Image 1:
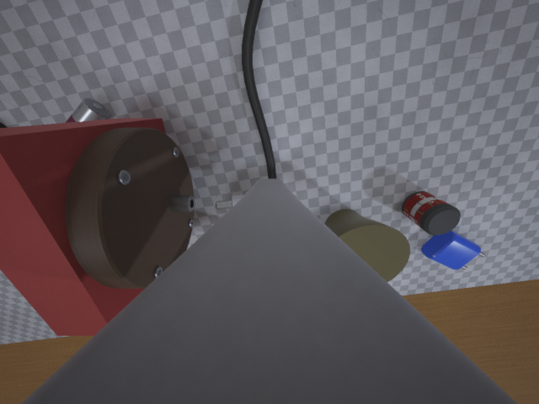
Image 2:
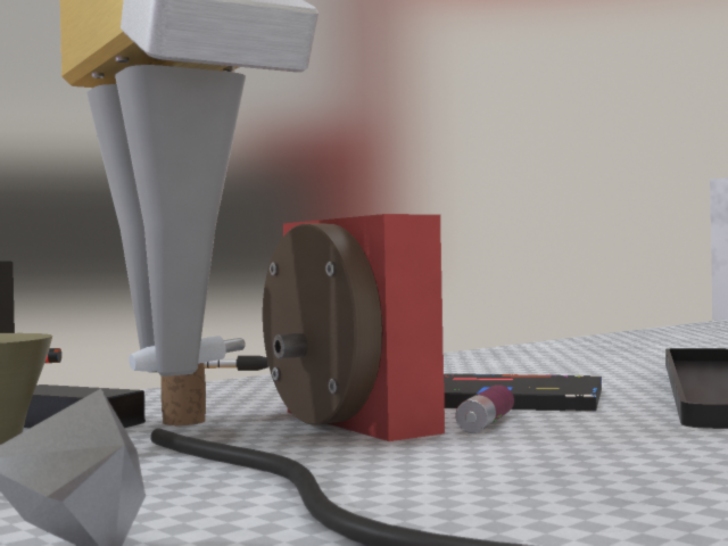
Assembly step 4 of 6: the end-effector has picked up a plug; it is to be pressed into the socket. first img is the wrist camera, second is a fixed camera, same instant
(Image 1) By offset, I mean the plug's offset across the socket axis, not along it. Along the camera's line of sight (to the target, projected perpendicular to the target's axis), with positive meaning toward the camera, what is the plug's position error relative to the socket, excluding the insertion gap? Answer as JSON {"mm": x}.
{"mm": 2}

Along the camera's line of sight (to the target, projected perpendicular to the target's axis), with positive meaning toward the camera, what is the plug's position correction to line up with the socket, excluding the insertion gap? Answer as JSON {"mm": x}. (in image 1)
{"mm": -2}

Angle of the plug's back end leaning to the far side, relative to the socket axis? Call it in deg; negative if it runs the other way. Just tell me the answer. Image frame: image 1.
+2

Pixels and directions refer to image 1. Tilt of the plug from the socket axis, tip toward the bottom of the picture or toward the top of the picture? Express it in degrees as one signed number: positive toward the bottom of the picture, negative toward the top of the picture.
+6

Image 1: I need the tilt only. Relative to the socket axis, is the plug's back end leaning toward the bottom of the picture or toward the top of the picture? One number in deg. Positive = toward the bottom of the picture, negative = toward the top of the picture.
-6

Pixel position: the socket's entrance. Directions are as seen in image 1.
[191, 203]

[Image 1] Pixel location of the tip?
[216, 205]

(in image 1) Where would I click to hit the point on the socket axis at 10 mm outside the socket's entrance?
[207, 203]

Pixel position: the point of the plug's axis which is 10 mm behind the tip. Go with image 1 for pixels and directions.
[231, 203]

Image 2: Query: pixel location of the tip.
[243, 343]

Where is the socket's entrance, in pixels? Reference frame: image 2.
[277, 346]

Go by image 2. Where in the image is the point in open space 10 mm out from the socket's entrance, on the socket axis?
[257, 348]

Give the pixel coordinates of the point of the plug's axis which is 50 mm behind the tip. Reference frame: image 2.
[133, 362]

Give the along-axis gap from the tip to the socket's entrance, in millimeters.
17 mm

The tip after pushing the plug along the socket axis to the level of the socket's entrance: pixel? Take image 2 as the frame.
[277, 341]

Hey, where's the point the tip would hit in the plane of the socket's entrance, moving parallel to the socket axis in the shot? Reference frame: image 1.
[190, 205]
